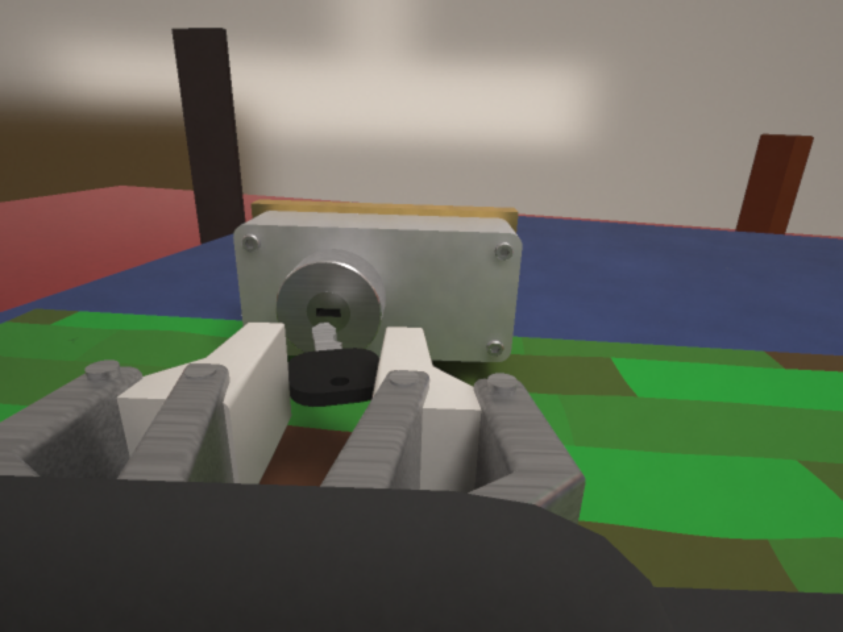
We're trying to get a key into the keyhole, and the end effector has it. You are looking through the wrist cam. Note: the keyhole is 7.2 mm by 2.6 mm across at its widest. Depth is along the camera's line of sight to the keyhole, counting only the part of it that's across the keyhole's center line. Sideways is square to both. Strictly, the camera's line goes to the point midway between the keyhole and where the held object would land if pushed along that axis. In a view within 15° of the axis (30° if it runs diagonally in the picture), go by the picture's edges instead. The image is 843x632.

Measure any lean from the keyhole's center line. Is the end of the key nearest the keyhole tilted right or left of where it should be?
left

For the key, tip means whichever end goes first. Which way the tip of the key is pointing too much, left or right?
It points too much to the left.

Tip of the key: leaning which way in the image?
Left

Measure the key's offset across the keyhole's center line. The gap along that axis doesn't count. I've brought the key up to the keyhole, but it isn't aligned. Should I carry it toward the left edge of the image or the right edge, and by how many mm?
The left edge, 0.8 mm

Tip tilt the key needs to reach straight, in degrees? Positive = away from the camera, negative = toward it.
-8°

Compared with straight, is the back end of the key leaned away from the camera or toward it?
Toward the camera

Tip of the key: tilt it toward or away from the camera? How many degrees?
Toward, 8°
